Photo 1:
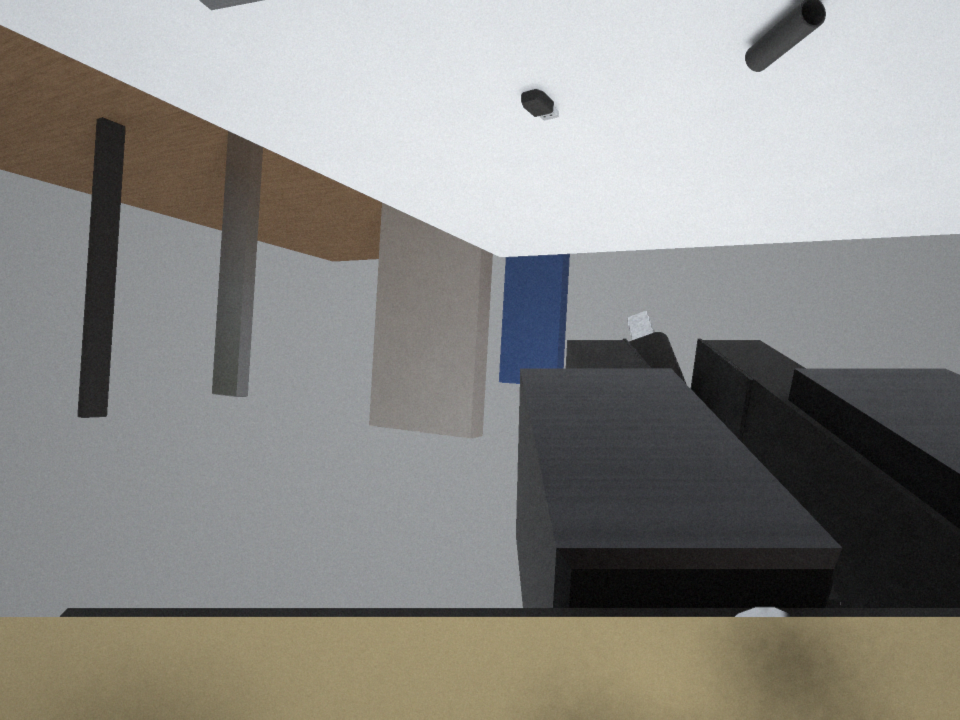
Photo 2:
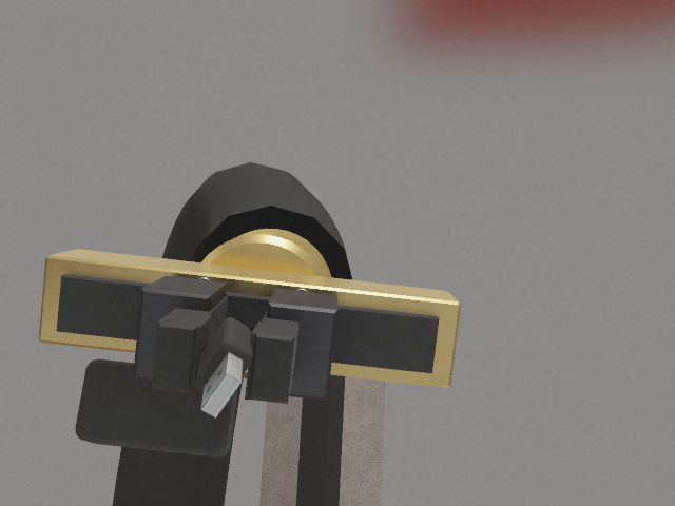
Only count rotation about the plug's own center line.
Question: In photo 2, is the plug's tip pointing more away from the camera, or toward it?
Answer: Toward

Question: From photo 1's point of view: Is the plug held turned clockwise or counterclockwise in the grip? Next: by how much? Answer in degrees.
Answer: 28° counterclockwise
